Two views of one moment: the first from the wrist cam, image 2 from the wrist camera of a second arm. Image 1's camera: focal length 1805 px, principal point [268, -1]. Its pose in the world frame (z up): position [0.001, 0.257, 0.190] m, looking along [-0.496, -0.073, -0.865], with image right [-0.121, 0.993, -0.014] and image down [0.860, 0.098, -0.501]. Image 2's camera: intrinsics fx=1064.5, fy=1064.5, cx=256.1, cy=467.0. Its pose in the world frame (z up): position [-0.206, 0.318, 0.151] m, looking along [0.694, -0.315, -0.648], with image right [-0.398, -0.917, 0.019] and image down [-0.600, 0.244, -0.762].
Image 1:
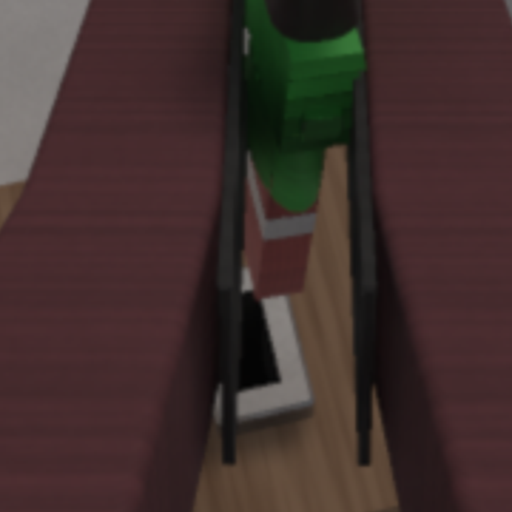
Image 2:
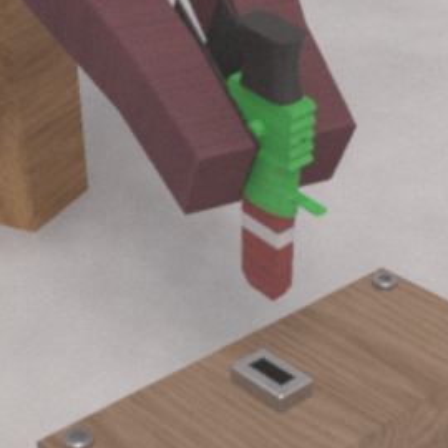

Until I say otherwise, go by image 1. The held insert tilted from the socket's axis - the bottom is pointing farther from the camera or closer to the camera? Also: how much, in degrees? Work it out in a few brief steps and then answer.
Bottom at [265, 263]
30 mm back along its center line: [292, 52]
If it were straight, that would be at [258, 97]
The difference has a component of 44.2 px farther from the camera
At about 13.0 px/mm, that's 44.2 / 13.0 = 3.4 mm
Its tail end leans asin(3.4 / 30) = 7° that way, so its bottom points closer to the camera
=> 7° closer
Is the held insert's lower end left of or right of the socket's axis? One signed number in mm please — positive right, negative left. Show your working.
Bottom at [265, 263], socket at [248, 339]
Gap along the axis ≈ 18.5 mm
Pushed straight in, it lands at [268, 339]
Its miss has a component of 19.2 px right
Scale that way ≈ 11.01 px/mm
Offset = 19.2 / 11.01 = 1.7 mm
=> 1.7
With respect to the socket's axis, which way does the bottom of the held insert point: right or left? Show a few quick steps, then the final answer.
Bottom at [265, 263]
30 mm back along its center line: [292, 52]
If it were straight, that would be at [258, 97]
The difference has a component of 37.3 px right
At about 14.67 px/mm, that's 37.3 / 14.67 = 2.5 mm
Its tail end leans asin(2.5 / 30) = 5° that way, so its bottom points left
=> Left
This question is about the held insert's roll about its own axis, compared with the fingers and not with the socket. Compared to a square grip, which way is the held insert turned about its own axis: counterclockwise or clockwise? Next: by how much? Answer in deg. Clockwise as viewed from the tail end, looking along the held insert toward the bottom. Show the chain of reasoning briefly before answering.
Across its bottom, its midline runs from [249, 265] to [280, 260]
Square in the fingers, that would run from [248, 262] to [281, 263]
So it's rolled about 13° counterclockwise
=> 13° counterclockwise
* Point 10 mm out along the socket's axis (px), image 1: [246, 300]
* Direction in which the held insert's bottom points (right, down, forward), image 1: [-0.06, 0.60, 0.80]
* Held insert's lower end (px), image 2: [266, 289]
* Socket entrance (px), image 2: [271, 371]
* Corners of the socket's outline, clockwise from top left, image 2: [247, 364], [262, 357], [296, 377], [281, 386]
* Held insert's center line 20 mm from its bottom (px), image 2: [268, 195]
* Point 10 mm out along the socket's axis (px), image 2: [273, 327]
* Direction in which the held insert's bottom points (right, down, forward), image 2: [-0.01, 0.66, 0.75]
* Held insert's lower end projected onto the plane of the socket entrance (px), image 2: [263, 373]
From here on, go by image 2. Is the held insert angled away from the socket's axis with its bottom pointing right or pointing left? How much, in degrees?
0°
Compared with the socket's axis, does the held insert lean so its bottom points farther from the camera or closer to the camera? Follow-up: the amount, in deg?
8° farther
